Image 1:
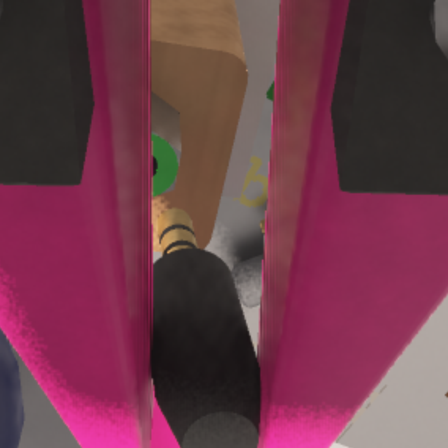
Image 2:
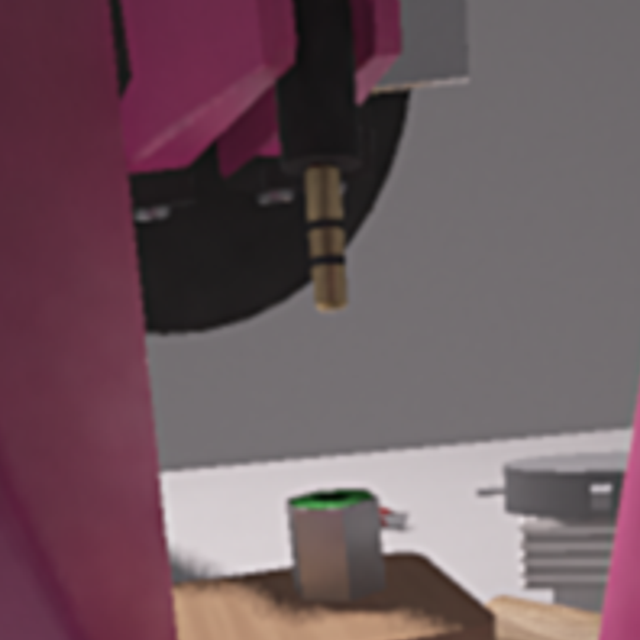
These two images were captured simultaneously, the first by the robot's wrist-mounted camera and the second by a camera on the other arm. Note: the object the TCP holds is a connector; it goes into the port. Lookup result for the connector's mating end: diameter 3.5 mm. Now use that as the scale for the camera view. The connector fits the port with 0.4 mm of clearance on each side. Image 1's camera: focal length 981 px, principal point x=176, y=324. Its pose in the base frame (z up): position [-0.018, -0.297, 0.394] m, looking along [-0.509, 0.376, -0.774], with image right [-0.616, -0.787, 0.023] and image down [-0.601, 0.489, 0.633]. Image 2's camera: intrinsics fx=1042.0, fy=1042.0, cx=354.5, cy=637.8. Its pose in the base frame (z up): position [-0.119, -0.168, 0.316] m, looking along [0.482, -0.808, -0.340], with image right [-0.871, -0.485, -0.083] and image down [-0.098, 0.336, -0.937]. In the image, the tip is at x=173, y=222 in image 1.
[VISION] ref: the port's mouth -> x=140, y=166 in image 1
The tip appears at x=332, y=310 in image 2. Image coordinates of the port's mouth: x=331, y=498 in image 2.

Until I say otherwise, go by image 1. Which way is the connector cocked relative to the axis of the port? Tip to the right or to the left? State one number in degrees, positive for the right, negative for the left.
-4
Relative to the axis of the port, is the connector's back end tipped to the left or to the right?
right
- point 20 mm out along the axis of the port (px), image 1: x=138, y=266
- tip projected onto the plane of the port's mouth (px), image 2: x=347, y=486
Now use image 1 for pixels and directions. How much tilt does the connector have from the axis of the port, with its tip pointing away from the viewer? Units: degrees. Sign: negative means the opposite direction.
8
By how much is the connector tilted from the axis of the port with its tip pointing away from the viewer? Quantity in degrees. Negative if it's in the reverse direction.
8
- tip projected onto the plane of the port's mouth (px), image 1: x=170, y=132
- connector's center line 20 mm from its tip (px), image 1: x=195, y=324
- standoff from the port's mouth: 19 mm
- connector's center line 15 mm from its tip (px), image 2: x=320, y=155
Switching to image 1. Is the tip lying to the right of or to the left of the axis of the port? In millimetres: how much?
4 mm right
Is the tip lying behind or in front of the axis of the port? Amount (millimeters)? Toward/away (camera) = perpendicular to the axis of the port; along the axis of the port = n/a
4 mm in front
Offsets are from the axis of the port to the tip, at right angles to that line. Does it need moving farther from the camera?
Yes.
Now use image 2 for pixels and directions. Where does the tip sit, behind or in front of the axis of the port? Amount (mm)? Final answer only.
5 mm behind
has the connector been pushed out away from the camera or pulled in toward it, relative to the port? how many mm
pushed out away from the camera, 5 mm
